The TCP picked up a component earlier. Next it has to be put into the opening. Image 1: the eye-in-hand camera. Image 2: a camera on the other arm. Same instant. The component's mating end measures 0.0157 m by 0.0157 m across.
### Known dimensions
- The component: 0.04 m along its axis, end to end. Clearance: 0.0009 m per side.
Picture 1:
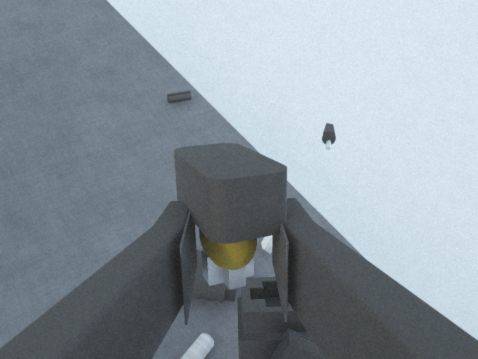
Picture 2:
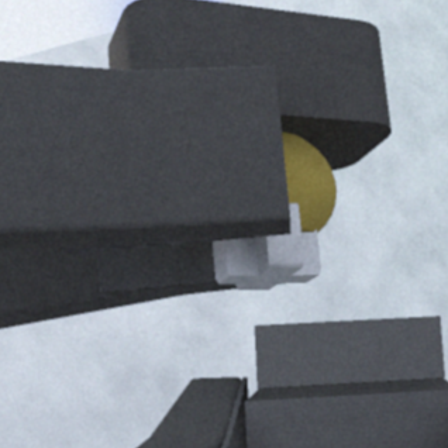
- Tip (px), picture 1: (228, 276)
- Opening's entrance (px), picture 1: (274, 292)
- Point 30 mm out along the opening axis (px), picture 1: (274, 213)
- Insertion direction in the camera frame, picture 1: [0.02, 0.97, 0.24]
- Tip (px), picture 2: (269, 279)
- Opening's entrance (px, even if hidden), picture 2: (343, 335)
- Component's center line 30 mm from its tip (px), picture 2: (251, 100)
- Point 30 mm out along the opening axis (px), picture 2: (330, 131)
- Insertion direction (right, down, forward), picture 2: [0.06, 0.99, -0.15]
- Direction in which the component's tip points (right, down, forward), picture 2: [0.11, 0.98, -0.15]
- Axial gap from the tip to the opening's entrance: 0.0121 m
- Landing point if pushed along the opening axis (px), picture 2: (273, 355)
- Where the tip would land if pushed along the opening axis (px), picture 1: (229, 309)
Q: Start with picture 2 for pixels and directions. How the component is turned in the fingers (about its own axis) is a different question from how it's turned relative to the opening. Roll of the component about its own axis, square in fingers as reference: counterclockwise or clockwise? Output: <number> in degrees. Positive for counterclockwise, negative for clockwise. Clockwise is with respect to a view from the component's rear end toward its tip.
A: 22
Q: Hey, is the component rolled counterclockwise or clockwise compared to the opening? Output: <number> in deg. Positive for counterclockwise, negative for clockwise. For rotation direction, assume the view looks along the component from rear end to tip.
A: 22
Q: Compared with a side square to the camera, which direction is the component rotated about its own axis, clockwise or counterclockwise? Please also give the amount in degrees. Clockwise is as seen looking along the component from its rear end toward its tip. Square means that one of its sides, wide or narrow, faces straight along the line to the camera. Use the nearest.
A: Counterclockwise, 21 degrees
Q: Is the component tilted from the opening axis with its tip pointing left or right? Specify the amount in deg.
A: Right, 3 degrees
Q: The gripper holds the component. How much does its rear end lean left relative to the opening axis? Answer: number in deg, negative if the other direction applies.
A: 3
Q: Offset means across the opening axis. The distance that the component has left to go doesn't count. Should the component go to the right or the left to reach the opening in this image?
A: The right
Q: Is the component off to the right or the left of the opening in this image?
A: The left
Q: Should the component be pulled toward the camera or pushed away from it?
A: pulled
